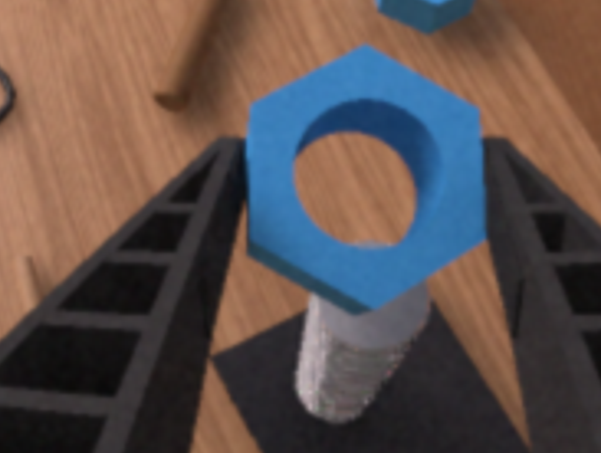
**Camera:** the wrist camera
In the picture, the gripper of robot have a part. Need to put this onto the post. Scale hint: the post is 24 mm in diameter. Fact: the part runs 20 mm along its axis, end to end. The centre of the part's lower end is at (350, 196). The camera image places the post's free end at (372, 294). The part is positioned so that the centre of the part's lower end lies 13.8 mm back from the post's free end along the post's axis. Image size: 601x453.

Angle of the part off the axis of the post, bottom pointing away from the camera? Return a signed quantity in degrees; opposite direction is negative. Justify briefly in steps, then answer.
If it were straight, the part would be seen about 25° from end-on
It's seen about 14° from end-on
Its tail end leans 25 - 14 = 11° closer to the camera, so its bottom points farther from the camera
=> 11

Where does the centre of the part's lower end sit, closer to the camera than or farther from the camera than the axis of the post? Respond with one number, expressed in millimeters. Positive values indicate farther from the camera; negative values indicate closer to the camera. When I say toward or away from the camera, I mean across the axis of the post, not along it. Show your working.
Bottom at (350, 196), post at (372, 294)
Gap along the axis ≈ 13.8 mm
Pushed straight on, it lands at (344, 224)
Its miss has a component of 58.6 px farther from the camera
Scale that way ≈ 4.72 px/mm
Offset = 58.6 / 4.72 = 12.4 mm
=> 12.4

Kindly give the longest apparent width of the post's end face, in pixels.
112 px

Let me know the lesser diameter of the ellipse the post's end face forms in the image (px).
104 px

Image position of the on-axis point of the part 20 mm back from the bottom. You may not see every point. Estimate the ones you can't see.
(369, 172)

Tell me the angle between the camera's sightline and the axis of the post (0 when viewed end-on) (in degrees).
19 degrees

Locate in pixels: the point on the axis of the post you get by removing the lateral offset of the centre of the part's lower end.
(381, 271)

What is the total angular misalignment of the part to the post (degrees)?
13 degrees
